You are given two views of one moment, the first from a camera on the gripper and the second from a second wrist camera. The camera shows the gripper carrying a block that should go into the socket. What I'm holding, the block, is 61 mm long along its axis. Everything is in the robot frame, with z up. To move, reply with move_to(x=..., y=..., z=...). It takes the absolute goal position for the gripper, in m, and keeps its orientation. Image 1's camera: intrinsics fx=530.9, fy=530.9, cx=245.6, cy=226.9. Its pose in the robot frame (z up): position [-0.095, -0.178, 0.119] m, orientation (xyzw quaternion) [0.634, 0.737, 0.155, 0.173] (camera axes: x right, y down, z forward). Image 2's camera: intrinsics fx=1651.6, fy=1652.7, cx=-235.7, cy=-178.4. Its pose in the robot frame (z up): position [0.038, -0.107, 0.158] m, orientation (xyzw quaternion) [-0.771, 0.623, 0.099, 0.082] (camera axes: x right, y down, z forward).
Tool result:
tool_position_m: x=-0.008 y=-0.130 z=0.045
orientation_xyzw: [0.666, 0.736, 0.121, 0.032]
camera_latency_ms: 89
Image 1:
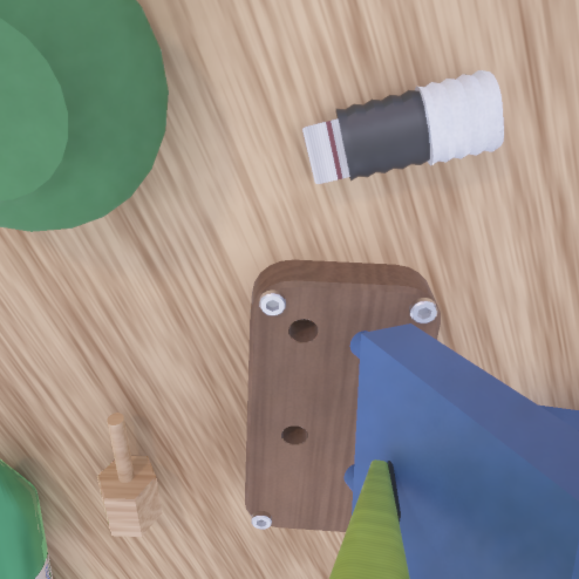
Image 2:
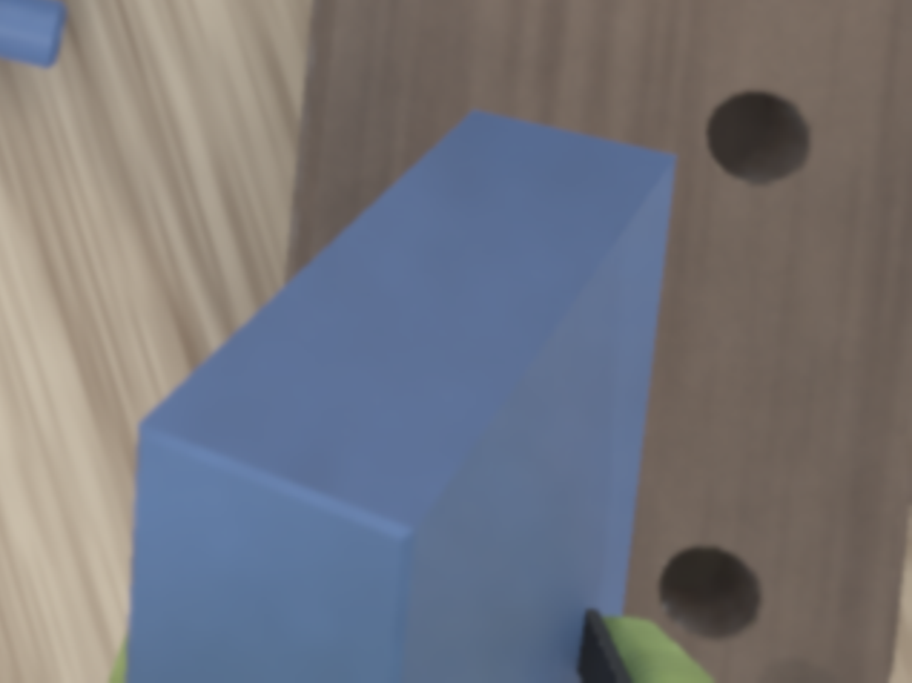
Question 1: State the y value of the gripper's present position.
-0.130
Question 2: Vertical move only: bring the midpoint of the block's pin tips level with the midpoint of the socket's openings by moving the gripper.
move_to(x=-0.008, y=-0.130, z=0.035)
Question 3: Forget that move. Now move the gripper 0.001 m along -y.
move_to(x=-0.008, y=-0.131, z=0.045)
